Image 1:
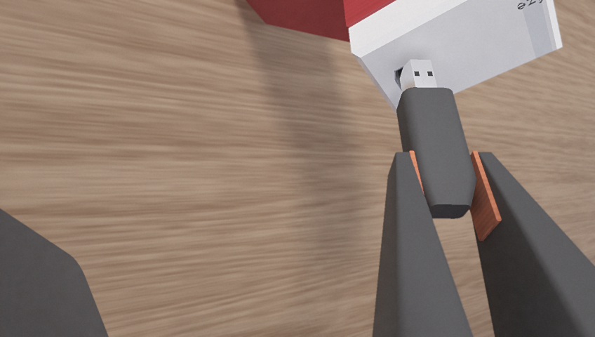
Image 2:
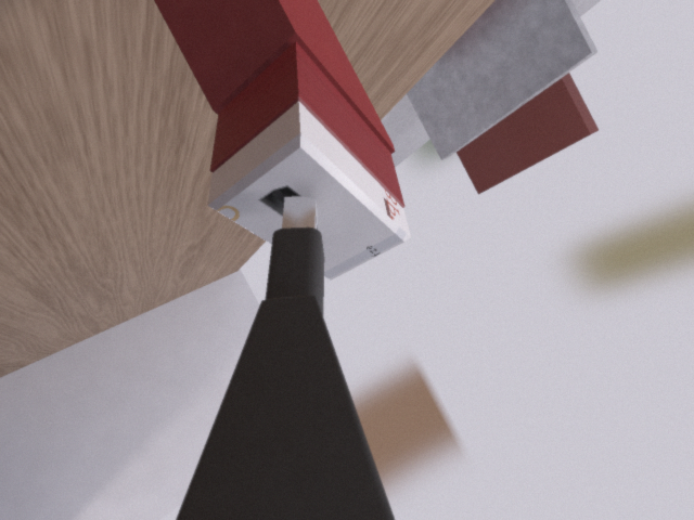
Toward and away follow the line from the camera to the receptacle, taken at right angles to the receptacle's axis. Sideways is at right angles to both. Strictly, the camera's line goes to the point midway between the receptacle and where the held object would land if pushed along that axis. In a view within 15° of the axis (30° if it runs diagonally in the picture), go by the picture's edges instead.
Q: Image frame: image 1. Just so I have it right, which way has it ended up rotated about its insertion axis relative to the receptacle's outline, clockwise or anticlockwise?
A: Clockwise
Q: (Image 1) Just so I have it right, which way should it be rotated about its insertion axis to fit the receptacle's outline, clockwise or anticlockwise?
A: Anticlockwise
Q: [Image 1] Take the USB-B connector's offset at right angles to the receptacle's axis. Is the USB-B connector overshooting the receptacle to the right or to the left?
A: right
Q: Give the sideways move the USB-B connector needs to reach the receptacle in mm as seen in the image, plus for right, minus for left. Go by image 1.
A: -2.0 mm
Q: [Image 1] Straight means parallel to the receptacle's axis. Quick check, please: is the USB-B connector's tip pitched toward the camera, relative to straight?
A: Yes
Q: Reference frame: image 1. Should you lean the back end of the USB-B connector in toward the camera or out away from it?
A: toward
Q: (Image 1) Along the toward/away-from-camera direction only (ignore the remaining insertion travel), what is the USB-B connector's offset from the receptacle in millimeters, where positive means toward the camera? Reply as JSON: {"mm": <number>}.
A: {"mm": 3.9}
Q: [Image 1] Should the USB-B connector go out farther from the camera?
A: Yes
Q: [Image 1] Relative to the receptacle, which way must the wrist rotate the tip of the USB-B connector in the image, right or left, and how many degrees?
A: Left, 2.3 degrees
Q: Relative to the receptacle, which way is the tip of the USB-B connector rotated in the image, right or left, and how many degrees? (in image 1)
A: Right, 2.3 degrees
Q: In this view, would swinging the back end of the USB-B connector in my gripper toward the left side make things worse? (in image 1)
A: Yes
